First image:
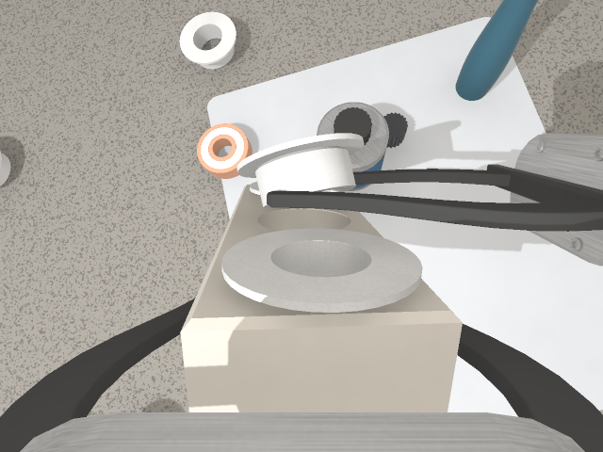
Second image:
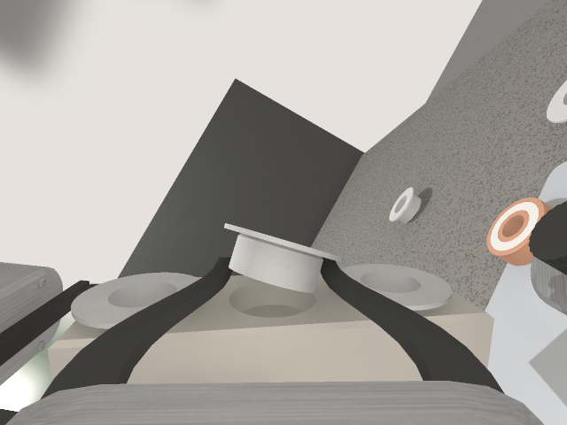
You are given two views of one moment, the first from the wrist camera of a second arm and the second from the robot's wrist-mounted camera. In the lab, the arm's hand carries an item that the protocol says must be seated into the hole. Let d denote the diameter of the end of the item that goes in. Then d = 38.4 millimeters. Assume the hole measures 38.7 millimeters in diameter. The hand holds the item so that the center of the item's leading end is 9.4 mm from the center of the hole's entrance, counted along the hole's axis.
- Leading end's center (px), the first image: (309, 197)
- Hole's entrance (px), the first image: (304, 219)
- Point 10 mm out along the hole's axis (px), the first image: (304, 195)
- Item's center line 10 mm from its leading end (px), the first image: (303, 173)
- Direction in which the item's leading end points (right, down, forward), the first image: [0.22, 0.98, 0.01]
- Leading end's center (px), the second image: (271, 278)
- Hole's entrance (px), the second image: (273, 297)
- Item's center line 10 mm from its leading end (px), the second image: (278, 256)
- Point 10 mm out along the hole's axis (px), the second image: (272, 275)
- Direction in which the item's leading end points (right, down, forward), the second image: [-0.28, 0.96, -0.07]
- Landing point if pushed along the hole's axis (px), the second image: (271, 299)
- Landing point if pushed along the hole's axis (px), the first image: (309, 219)
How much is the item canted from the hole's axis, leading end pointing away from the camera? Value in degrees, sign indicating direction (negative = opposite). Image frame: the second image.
-14.5
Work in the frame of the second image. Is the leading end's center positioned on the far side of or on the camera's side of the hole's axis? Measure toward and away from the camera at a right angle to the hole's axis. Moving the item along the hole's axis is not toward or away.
Camera's side
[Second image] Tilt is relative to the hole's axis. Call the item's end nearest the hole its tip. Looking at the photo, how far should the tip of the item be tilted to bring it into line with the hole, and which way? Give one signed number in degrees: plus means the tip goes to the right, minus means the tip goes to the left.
16.7°
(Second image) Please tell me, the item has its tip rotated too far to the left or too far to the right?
Too far to the left.
